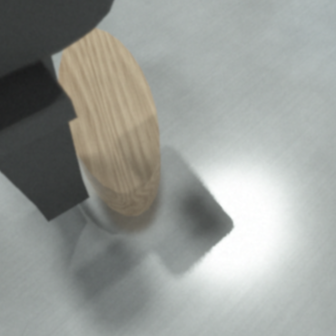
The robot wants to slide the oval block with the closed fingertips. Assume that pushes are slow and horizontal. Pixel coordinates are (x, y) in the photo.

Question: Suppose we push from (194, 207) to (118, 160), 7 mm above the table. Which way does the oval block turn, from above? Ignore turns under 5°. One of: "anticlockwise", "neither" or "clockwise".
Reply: clockwise

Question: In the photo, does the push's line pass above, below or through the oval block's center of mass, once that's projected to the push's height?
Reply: Below it

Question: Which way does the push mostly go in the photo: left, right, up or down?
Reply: left
